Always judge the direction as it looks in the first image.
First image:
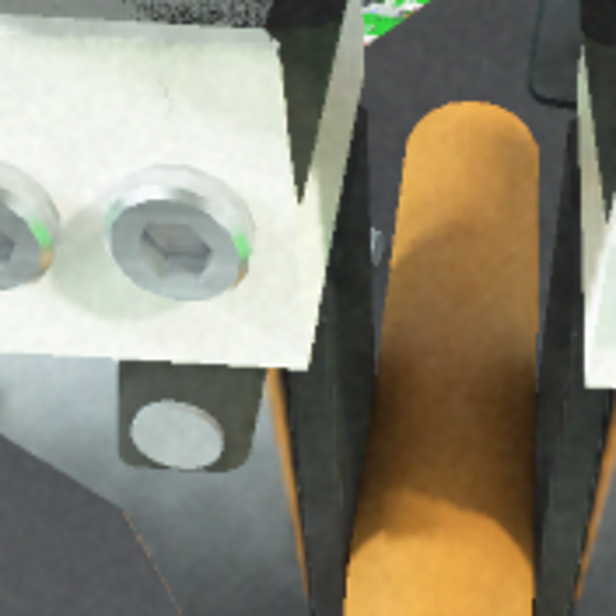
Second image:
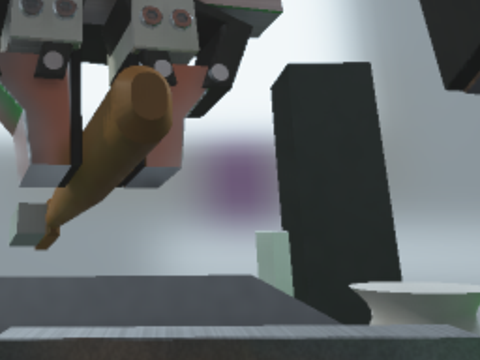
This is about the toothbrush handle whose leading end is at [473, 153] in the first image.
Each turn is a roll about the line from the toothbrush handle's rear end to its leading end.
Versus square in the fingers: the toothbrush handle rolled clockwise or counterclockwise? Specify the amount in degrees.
counterclockwise, 2.0°
